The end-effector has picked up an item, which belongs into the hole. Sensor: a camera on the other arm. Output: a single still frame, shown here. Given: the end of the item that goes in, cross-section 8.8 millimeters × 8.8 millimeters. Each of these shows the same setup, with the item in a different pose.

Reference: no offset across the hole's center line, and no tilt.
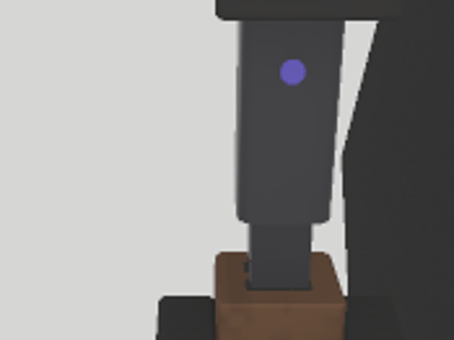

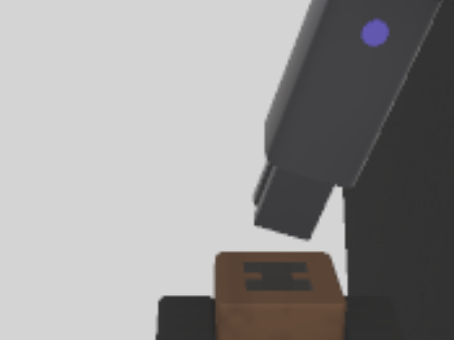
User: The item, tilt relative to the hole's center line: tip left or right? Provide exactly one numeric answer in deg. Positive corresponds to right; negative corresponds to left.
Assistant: -18
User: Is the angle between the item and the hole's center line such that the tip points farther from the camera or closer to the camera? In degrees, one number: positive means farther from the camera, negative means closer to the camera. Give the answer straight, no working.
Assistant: 8
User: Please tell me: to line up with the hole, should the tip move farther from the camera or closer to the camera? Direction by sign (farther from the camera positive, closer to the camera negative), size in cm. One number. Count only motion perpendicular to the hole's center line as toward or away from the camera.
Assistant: -0.24
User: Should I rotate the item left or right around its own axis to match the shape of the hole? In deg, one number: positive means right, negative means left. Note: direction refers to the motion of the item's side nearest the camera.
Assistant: 1
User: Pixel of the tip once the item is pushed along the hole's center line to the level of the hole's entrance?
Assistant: x=277, y=269
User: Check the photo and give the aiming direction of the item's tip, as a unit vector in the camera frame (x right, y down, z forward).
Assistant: [-0.29, 0.76, 0.57]
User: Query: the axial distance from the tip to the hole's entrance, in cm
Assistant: 0.86 cm

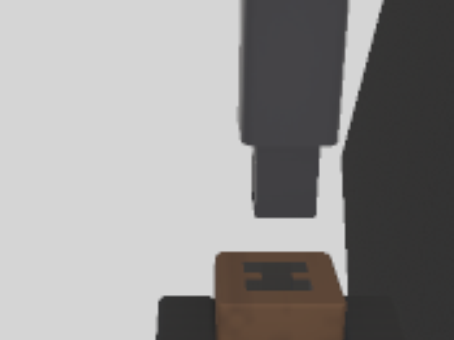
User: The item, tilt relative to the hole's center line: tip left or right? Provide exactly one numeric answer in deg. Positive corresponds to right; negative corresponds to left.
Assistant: 0
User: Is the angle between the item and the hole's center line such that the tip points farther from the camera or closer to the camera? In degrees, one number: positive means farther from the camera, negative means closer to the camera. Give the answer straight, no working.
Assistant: 0
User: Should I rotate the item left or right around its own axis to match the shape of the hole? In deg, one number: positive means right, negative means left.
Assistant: 0
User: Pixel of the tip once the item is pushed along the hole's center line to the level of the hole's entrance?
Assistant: x=278, y=276
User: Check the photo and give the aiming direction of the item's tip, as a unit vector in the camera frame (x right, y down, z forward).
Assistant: [0.00, 0.89, 0.45]
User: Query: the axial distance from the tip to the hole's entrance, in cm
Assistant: 1.13 cm
